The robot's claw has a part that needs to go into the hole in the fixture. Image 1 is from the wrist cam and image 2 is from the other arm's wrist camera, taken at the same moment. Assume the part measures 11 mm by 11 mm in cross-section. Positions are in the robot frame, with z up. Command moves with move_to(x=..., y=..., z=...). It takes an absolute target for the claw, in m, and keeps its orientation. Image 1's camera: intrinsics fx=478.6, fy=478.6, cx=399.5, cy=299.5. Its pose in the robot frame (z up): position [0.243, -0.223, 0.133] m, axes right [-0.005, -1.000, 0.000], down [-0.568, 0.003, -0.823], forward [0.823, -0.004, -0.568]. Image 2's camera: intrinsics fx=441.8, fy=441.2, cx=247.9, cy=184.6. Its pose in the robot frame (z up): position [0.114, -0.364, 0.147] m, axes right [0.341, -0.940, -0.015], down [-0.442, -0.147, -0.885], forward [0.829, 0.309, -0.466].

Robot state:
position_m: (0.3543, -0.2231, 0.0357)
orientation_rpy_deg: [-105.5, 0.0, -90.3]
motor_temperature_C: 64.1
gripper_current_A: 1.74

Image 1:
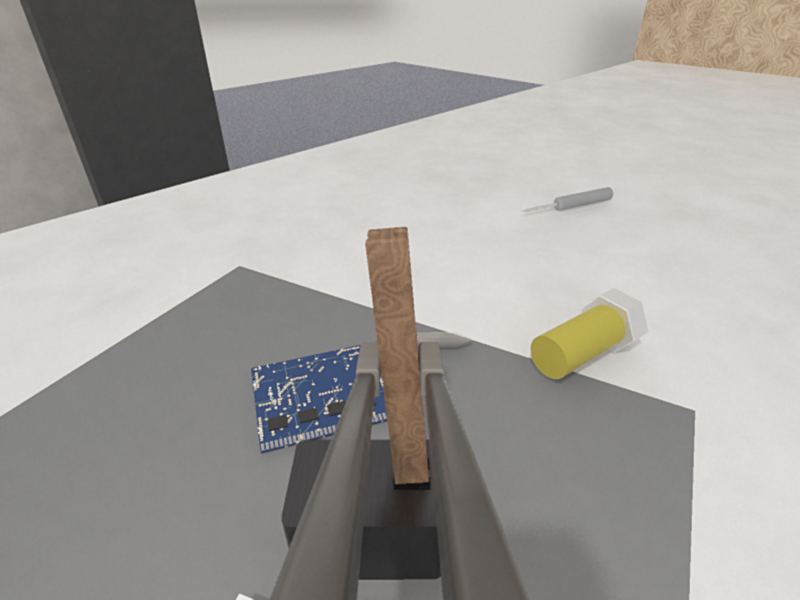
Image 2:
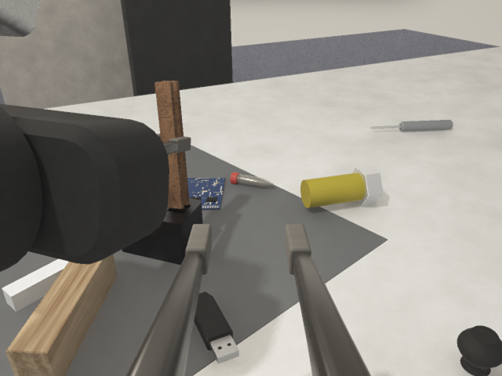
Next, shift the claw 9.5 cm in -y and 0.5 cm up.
move_to(x=0.3543, y=-0.3181, z=0.0407)
